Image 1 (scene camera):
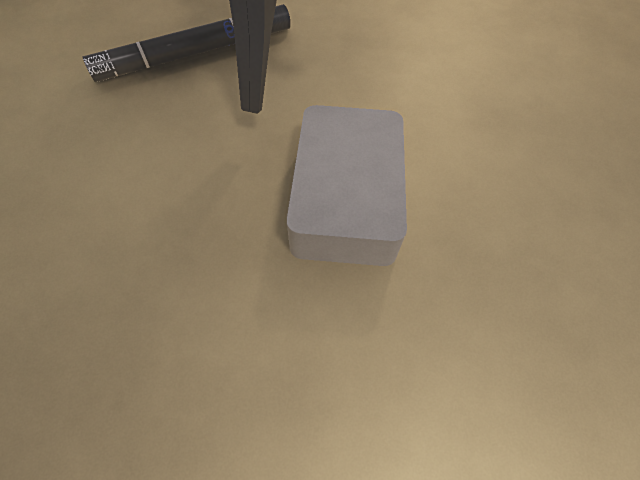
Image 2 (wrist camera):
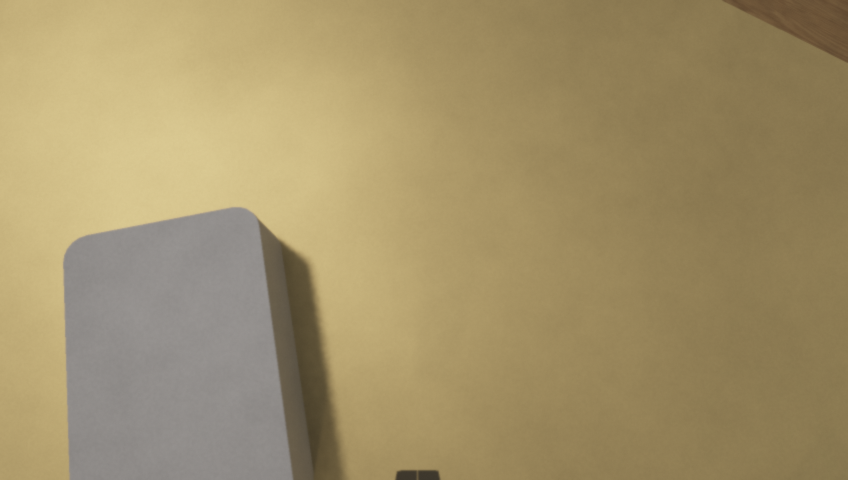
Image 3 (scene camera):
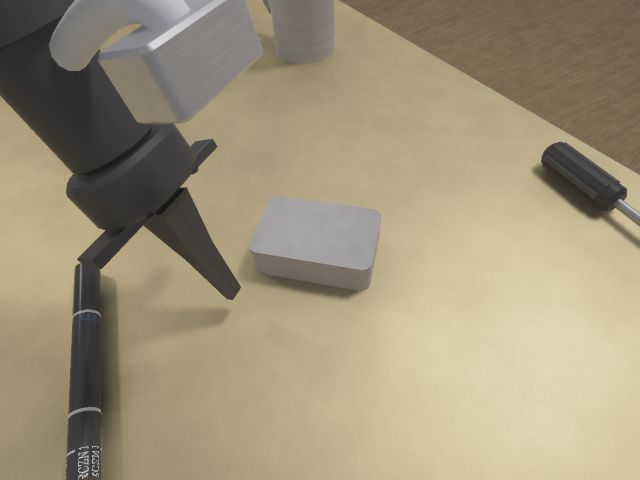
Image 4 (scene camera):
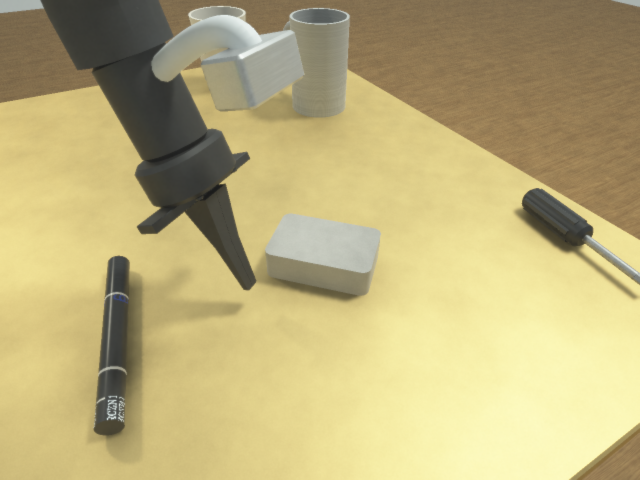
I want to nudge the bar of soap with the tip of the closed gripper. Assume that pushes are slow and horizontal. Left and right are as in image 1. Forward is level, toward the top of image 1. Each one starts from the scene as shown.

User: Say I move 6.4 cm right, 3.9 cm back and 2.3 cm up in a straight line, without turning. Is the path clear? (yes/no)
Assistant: yes

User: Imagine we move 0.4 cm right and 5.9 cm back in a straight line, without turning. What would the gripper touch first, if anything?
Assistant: Nothing

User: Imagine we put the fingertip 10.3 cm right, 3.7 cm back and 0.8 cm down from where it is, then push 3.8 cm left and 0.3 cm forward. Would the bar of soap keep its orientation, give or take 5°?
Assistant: No.

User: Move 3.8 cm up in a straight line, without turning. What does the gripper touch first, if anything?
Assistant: Nothing

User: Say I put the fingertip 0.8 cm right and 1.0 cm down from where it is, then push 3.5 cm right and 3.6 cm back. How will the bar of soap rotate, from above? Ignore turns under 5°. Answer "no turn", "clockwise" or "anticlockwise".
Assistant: clockwise
